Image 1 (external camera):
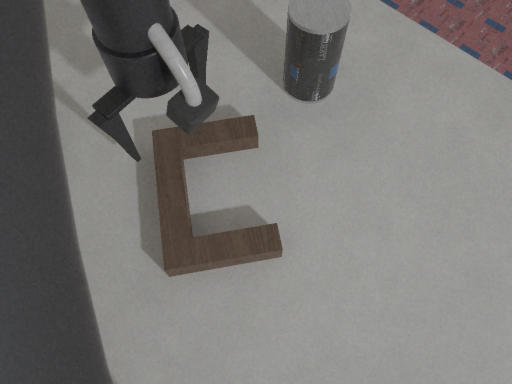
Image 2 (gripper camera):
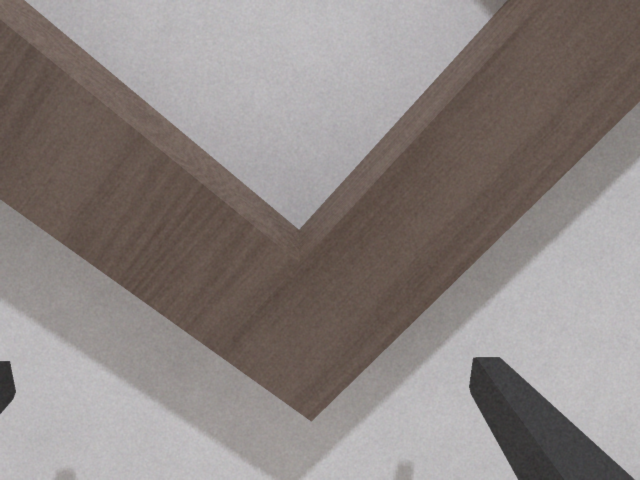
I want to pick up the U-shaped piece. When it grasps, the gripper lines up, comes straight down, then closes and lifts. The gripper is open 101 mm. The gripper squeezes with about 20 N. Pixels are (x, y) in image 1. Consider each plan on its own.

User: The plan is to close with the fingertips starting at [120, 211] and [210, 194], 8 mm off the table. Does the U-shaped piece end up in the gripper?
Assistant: Yes

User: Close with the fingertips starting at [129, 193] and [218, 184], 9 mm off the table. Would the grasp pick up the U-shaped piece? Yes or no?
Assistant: Yes

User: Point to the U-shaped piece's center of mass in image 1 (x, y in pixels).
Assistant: [201, 193]

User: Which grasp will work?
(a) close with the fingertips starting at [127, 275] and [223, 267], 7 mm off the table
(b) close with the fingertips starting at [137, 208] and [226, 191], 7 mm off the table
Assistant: (b)

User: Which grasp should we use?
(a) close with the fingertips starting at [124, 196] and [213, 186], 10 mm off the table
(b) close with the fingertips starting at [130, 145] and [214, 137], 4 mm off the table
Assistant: (a)

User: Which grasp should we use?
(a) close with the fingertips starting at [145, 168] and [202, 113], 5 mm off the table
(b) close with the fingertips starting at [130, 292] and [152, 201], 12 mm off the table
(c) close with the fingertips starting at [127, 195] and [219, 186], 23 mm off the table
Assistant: (c)

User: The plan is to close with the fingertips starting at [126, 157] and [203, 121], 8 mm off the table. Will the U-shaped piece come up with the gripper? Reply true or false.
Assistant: false

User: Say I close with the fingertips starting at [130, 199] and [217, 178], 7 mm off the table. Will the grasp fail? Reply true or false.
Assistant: false
